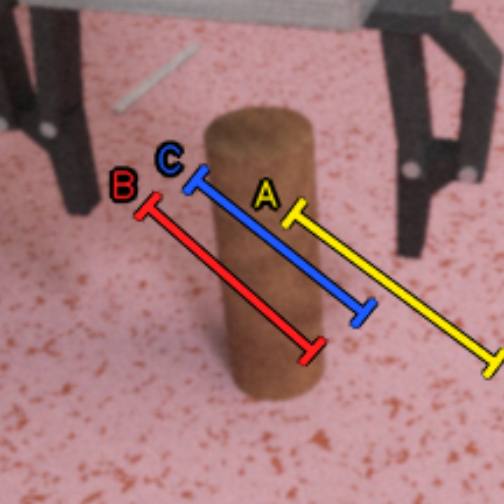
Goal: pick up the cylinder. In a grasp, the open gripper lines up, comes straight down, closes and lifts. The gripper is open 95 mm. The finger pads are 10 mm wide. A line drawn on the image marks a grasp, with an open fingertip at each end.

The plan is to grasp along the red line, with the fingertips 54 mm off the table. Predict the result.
A finger catches its edge, and pushes it aside.
